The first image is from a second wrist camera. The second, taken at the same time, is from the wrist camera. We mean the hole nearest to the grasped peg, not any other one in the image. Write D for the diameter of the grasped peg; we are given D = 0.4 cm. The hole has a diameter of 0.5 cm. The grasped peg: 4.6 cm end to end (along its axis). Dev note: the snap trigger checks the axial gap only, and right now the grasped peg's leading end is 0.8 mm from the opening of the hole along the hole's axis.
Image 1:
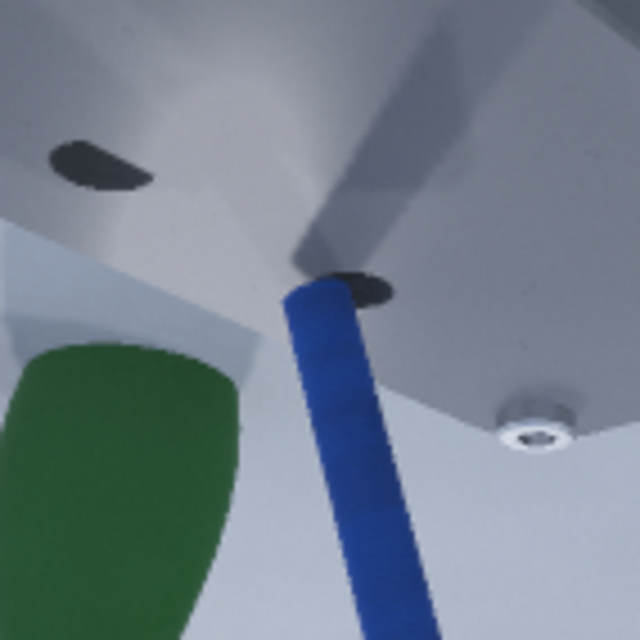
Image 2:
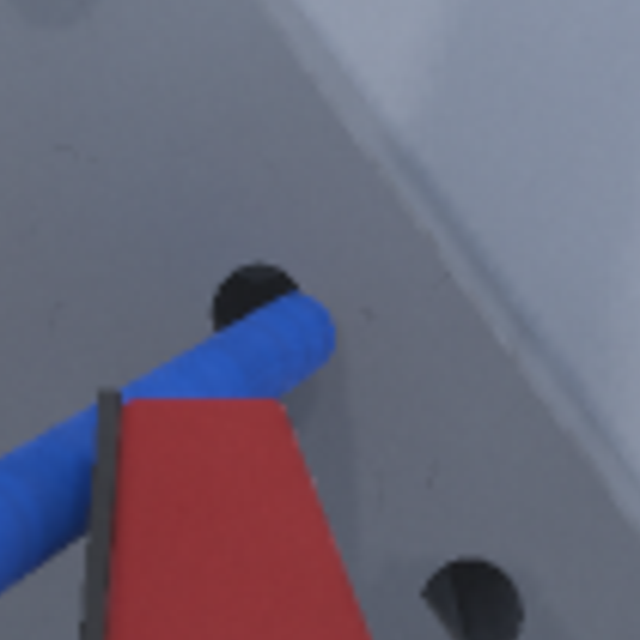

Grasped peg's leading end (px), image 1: [316, 295]
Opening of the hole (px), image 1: [353, 290]
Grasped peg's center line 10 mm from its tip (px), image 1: [355, 450]
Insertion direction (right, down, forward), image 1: [0.00, -0.86, 0.51]
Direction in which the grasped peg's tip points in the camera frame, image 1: [-0.32, -0.84, 0.45]
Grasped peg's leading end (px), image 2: [298, 334]
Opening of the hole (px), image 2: [258, 312]
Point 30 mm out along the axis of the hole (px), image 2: [262, 494]
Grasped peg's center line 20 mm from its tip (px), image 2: [162, 420]
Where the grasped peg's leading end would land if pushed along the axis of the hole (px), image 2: [297, 330]
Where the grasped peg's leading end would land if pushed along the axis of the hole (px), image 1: [317, 283]
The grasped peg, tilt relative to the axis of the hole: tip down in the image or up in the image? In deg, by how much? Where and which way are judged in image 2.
2° down
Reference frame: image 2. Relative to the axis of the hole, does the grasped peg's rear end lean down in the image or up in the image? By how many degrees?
2° up
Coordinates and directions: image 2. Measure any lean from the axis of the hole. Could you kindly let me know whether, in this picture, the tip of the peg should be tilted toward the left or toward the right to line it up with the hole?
The tip should be tilted toward the left.
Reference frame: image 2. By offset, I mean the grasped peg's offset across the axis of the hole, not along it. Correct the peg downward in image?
No
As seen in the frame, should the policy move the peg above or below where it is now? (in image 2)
Above
